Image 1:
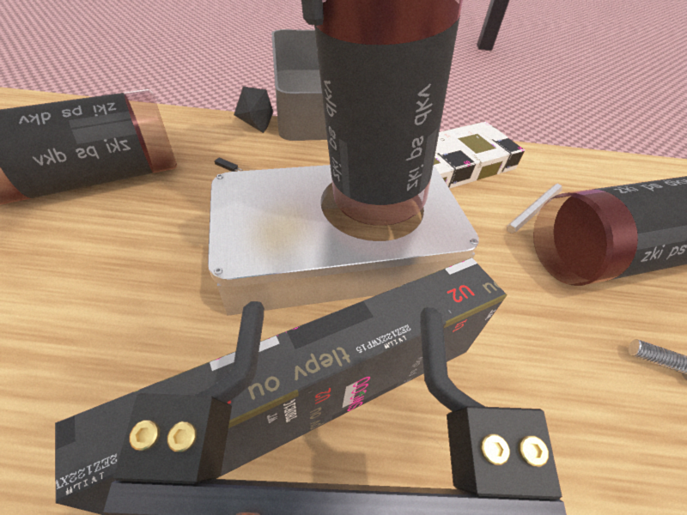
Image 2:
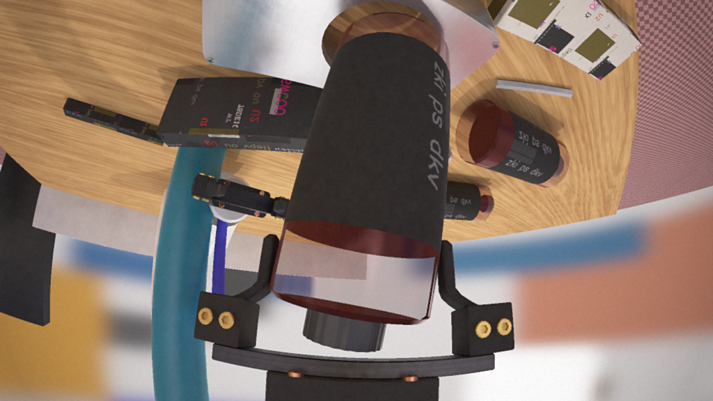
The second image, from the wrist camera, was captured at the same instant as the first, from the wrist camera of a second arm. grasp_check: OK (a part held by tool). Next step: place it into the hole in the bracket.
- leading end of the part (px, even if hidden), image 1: (380, 192)
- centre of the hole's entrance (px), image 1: (372, 203)
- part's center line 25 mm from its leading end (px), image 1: (381, 159)
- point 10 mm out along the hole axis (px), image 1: (374, 190)
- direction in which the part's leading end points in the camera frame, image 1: [0.07, 0.59, 0.81]
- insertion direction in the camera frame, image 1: [-0.06, 0.65, 0.76]
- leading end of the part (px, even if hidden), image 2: (394, 54)
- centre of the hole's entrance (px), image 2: (381, 50)
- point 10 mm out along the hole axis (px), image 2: (381, 62)
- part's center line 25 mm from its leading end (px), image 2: (388, 88)
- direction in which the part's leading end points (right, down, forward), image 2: [0.19, -0.94, 0.28]
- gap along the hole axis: 5.0 mm
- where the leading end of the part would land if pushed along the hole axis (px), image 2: (393, 48)
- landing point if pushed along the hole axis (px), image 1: (379, 198)
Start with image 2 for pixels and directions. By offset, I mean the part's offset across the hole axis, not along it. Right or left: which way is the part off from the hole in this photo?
It's off to the right.
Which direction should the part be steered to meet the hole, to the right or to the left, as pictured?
It should be steered to the left.
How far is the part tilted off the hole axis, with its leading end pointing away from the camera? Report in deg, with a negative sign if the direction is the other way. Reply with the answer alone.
1
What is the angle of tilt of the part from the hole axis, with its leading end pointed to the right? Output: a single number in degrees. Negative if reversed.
8
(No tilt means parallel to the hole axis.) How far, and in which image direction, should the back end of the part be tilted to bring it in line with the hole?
8° to the right
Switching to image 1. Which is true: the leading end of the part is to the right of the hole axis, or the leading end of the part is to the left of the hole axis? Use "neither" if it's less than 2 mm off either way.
right
